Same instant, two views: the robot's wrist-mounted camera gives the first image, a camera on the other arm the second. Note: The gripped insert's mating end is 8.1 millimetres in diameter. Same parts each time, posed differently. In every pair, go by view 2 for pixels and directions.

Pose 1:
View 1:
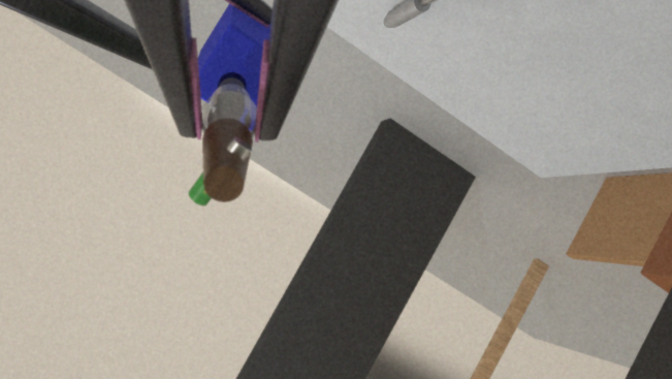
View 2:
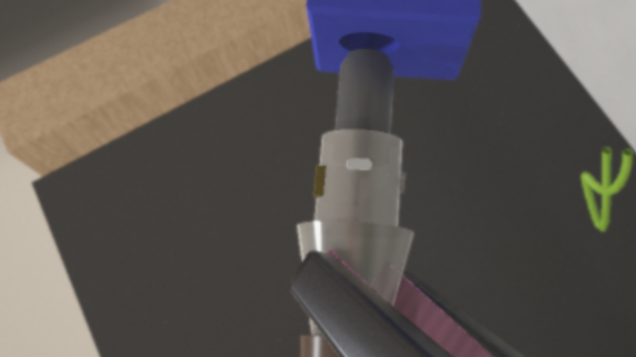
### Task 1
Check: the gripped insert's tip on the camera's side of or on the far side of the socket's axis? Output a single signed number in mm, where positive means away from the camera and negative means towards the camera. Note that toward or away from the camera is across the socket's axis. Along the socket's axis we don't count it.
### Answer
0.0
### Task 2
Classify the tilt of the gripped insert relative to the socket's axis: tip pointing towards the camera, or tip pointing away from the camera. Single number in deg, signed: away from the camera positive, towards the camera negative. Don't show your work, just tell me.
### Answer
0.0
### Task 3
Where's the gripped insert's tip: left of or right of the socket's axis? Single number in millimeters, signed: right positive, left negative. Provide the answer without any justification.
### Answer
0.0
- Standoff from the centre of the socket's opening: 2.1 mm

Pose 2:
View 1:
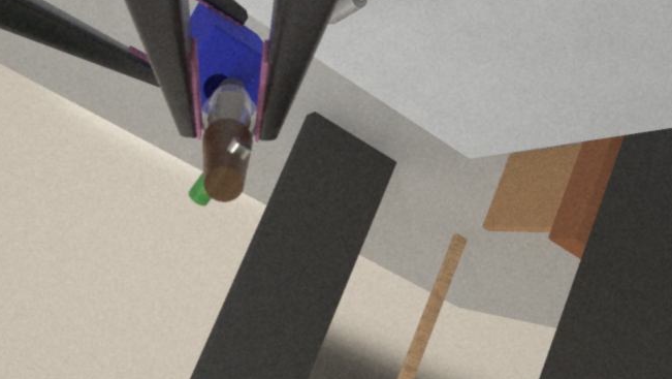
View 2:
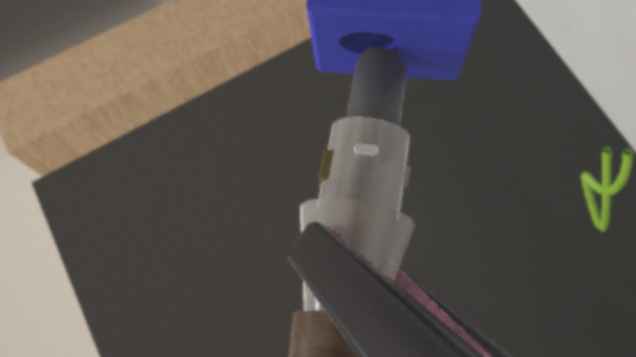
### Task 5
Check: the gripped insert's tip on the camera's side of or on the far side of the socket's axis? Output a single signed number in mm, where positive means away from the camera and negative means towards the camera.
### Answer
3.6
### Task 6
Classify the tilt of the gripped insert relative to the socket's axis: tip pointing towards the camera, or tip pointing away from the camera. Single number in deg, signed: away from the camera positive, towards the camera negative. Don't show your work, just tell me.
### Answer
7.5
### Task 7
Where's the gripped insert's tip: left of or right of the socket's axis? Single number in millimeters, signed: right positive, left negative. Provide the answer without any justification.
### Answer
2.3
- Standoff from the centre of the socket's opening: 0.6 mm

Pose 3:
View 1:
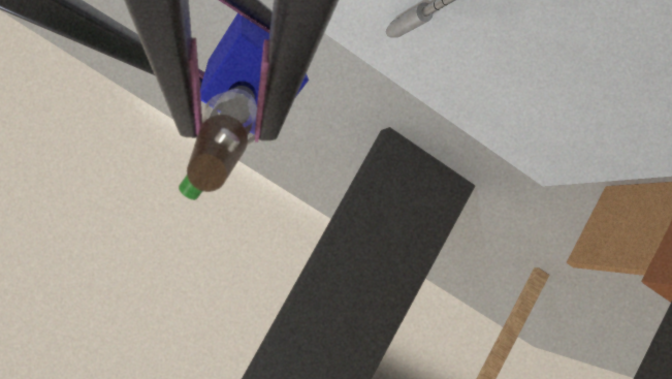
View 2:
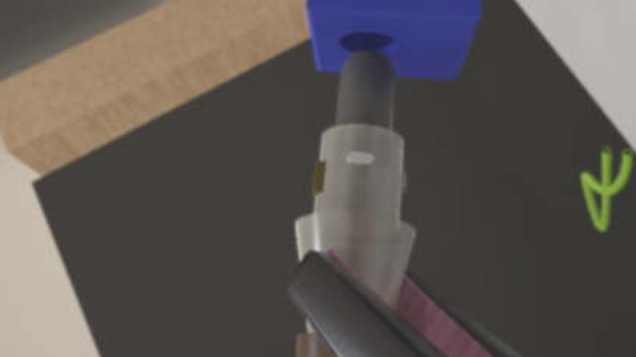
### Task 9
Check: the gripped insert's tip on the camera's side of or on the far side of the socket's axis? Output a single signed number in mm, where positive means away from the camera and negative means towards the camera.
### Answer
0.1
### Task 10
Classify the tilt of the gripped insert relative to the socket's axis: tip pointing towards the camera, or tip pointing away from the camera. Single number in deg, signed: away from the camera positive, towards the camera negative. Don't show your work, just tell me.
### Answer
7.5
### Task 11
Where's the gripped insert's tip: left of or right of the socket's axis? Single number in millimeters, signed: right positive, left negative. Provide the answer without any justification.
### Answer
0.2
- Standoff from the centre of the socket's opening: 2.6 mm

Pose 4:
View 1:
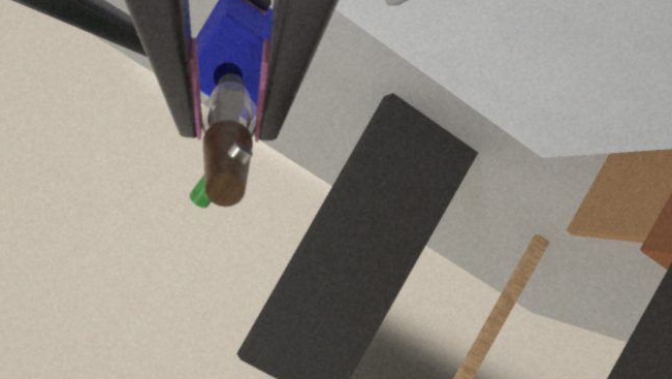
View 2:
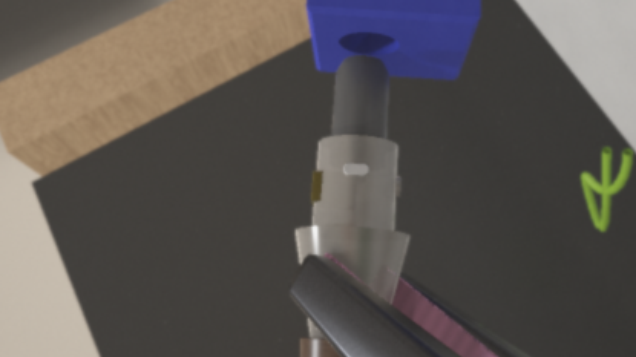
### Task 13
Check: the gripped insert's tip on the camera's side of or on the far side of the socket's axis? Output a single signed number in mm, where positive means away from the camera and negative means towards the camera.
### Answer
1.8
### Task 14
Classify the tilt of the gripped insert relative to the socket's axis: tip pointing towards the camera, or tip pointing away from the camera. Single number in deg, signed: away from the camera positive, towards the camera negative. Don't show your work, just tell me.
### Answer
-0.3
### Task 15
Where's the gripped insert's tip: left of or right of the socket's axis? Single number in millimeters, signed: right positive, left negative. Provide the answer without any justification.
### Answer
-0.6
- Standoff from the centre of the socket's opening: 2.4 mm
